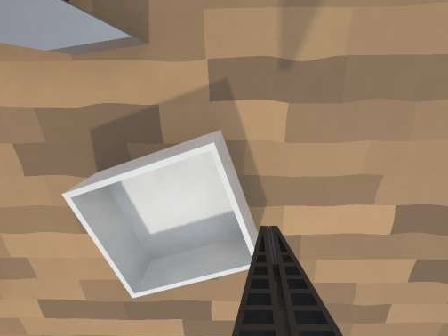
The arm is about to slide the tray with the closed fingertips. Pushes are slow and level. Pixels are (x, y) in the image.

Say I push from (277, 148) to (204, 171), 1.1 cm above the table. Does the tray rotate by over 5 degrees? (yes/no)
yes
